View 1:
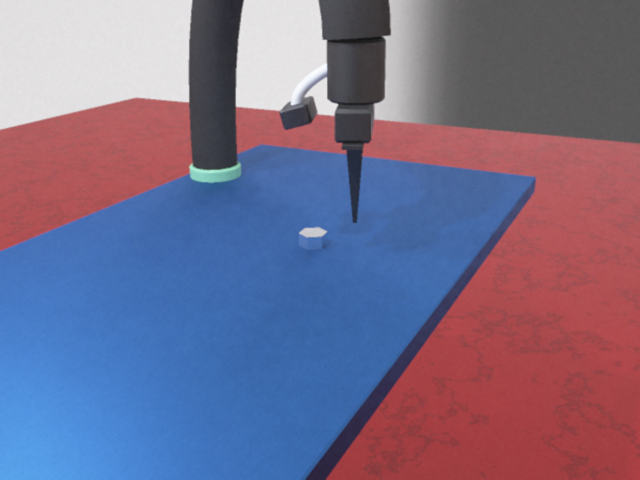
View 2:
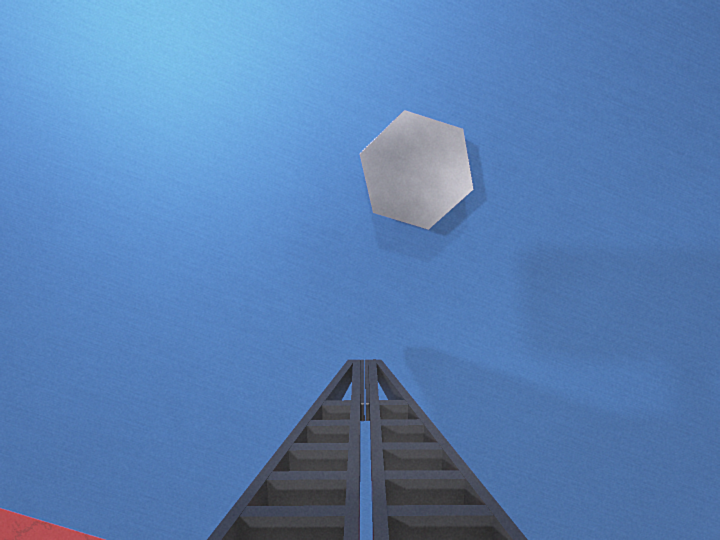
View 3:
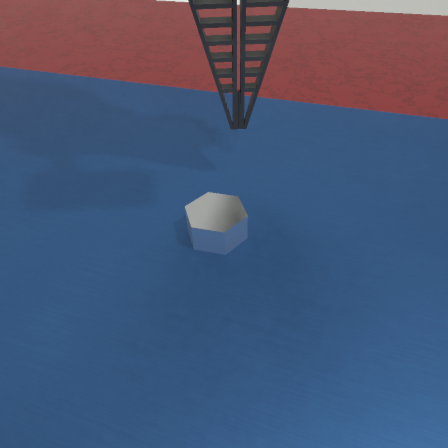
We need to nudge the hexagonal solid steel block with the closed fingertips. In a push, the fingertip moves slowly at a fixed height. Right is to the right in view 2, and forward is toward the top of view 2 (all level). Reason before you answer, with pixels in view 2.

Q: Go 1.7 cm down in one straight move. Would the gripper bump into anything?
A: Path of the gripper's tip: [364, 367] to [364, 343]
Height above the table: 4.1 cm to 2.4 cm
Nothing is in the way.
Answer: No.
